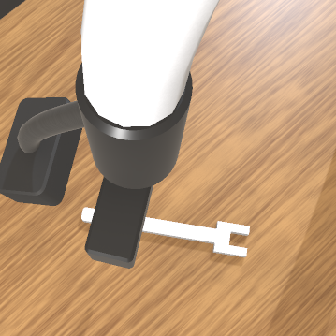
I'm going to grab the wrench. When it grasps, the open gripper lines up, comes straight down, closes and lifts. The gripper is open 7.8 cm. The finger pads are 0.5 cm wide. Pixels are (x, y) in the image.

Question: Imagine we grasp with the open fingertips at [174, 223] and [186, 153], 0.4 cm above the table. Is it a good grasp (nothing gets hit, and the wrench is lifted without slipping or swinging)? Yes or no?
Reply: No
